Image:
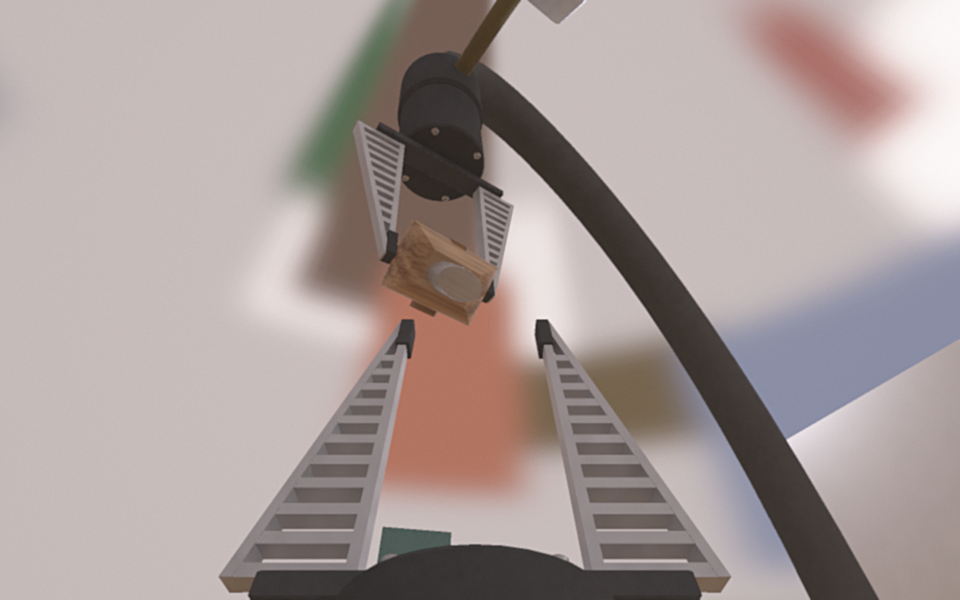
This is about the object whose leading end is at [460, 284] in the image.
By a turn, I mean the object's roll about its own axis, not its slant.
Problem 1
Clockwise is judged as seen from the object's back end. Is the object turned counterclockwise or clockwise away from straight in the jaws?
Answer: Counterclockwise
